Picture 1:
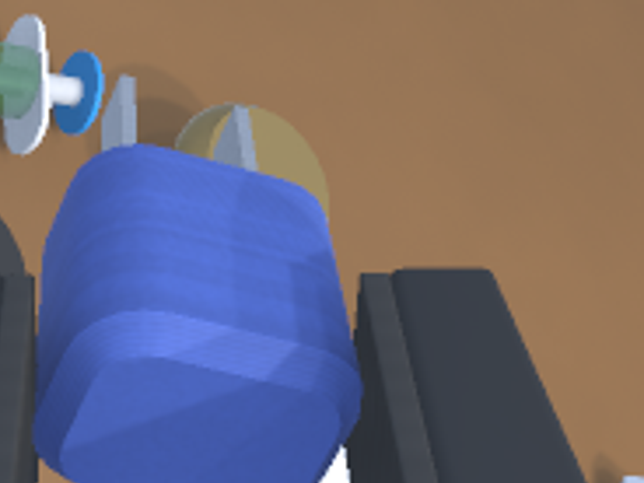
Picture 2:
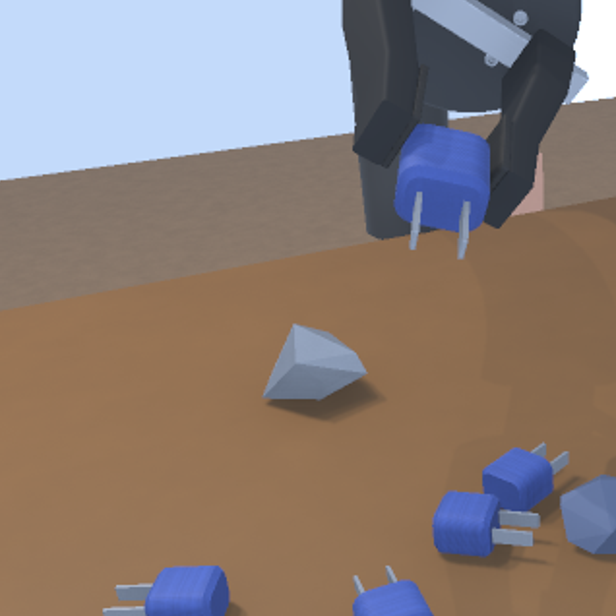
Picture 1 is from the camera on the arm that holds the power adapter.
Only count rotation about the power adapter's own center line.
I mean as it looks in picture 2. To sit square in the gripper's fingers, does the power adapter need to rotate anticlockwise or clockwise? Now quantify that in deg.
clockwise, 19°
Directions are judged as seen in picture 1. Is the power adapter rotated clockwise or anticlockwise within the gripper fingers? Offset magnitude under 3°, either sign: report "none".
clockwise
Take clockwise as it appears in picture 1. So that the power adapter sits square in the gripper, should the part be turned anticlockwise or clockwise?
anticlockwise
